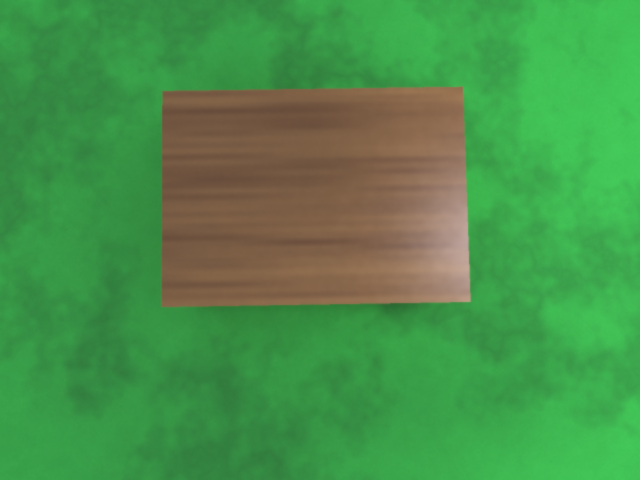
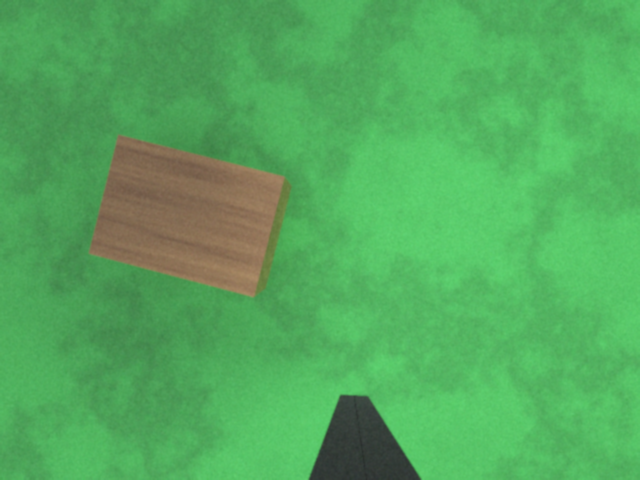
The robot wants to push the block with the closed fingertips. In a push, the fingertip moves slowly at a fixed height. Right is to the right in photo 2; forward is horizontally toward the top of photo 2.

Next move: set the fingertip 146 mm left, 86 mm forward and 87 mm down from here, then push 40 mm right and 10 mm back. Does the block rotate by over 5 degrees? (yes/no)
no
